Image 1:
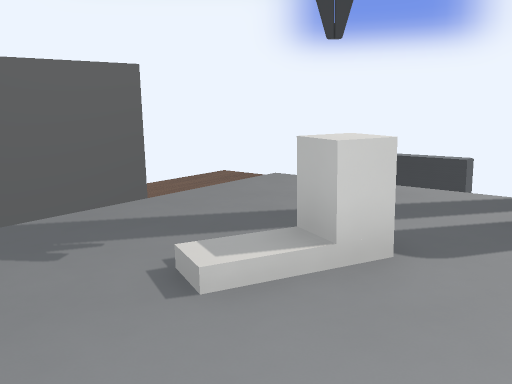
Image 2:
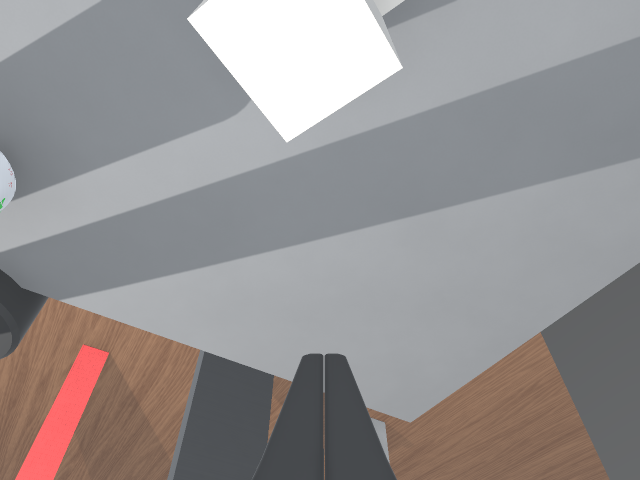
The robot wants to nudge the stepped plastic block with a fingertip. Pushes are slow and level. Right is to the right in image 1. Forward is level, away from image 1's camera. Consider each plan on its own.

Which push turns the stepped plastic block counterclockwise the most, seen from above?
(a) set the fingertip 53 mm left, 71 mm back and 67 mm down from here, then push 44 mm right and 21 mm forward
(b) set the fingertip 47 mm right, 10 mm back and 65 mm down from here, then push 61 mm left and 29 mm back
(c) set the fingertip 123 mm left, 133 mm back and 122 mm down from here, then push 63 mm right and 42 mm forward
(b)
